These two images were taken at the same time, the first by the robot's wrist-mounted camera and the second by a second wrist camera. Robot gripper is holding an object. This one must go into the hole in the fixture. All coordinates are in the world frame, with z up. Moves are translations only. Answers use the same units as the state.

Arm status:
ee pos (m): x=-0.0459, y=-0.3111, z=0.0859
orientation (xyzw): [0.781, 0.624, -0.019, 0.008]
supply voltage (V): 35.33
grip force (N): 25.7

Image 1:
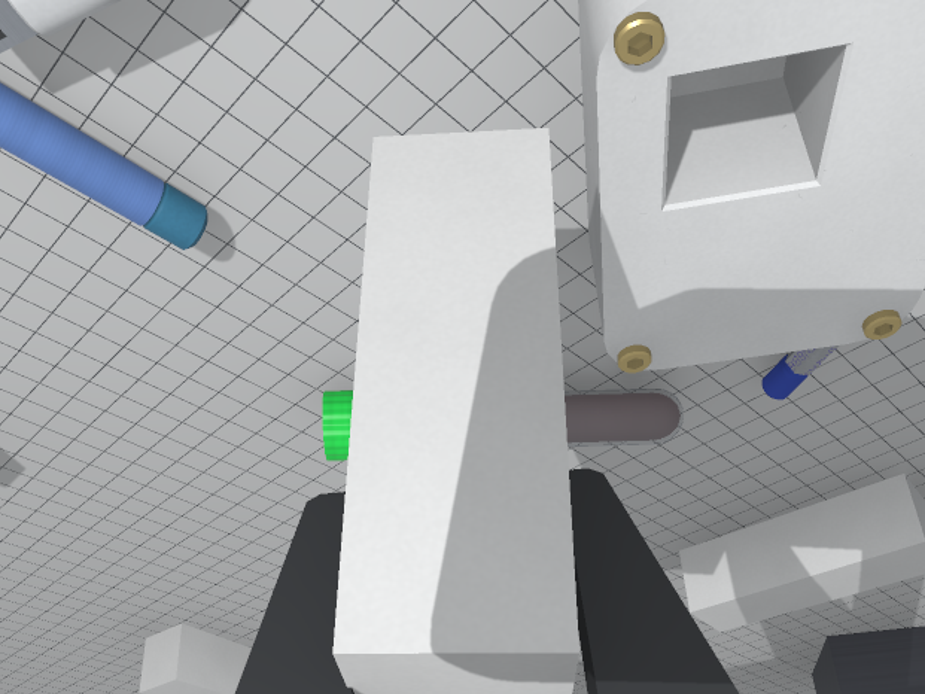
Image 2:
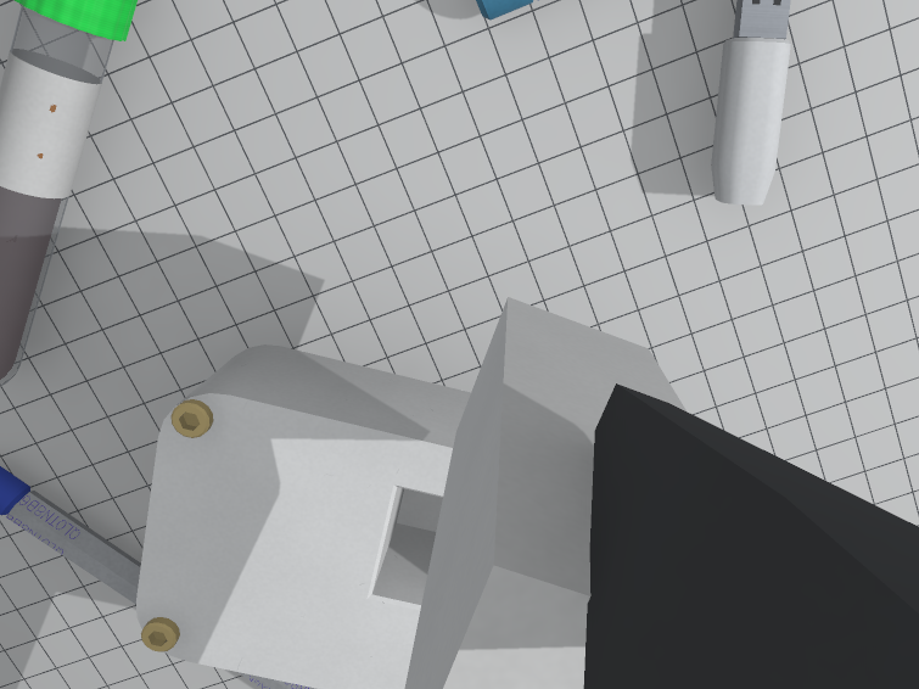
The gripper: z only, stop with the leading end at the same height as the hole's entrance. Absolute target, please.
x=-0.0459, y=-0.3111, z=0.0724
